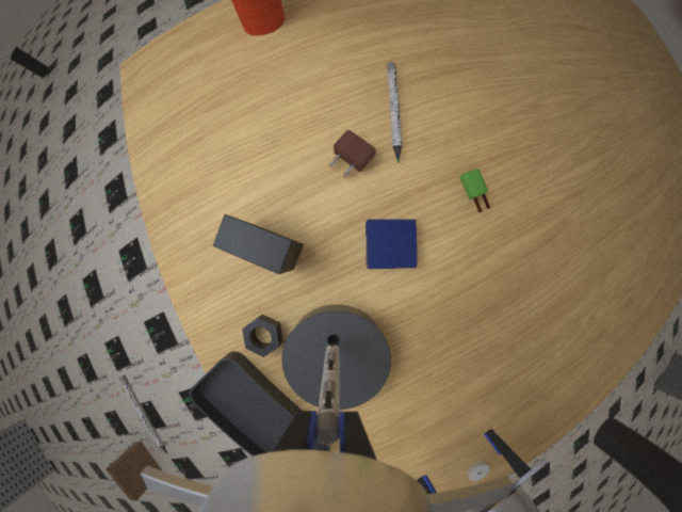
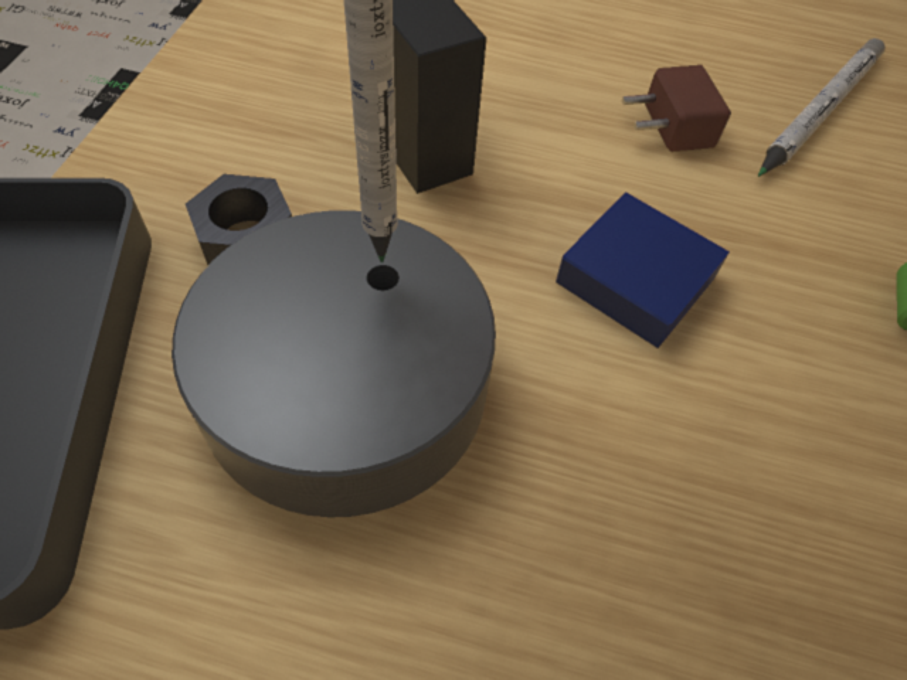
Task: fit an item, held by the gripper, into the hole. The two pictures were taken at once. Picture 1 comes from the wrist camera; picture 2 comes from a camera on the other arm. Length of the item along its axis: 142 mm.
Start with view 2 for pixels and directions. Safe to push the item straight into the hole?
Yes. It's lined up and straight, so push it straight in.
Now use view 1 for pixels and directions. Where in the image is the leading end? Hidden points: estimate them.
(333, 343)
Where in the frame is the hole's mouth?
(333, 340)
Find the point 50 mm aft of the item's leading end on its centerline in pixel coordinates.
(331, 363)
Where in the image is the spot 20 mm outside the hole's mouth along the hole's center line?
(332, 347)
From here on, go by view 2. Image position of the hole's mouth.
(382, 277)
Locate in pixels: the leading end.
(381, 261)
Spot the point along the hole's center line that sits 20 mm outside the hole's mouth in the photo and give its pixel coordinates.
(380, 240)
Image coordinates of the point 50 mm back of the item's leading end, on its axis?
(376, 152)
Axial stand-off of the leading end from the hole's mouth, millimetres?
9.1 mm
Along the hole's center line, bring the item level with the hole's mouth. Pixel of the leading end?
(382, 277)
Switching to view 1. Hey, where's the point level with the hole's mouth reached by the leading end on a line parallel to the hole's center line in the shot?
(333, 340)
